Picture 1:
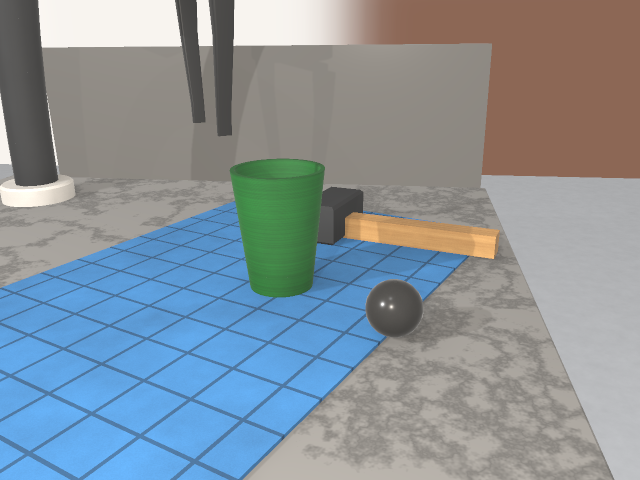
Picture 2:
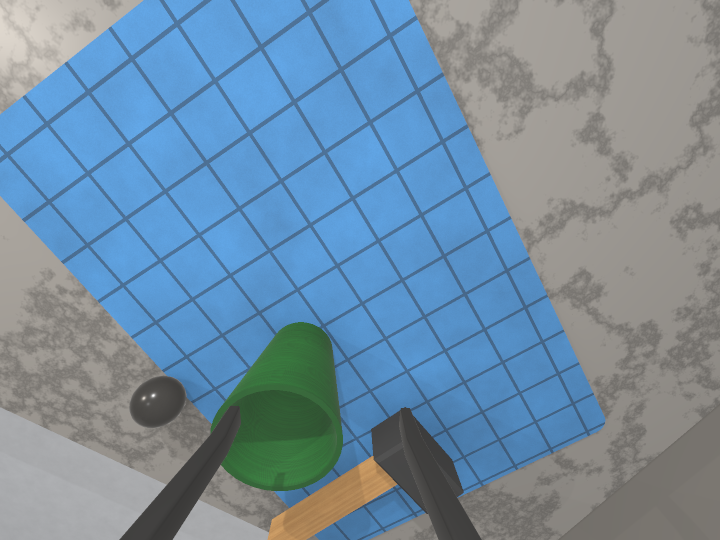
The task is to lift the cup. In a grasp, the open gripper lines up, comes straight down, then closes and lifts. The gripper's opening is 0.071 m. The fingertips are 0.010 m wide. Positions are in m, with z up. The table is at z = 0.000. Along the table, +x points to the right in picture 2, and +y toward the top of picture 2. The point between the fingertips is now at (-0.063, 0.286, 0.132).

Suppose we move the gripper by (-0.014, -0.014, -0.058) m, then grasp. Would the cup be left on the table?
Yes

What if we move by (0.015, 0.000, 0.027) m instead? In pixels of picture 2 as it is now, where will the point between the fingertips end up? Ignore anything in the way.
(355, 468)

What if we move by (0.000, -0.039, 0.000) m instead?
(323, 484)

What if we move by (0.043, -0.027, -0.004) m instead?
(411, 453)

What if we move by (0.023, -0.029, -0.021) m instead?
(368, 432)

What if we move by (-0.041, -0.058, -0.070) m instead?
(273, 414)

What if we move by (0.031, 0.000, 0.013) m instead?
(394, 437)

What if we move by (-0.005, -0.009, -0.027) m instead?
(317, 393)

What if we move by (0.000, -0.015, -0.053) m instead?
(329, 375)
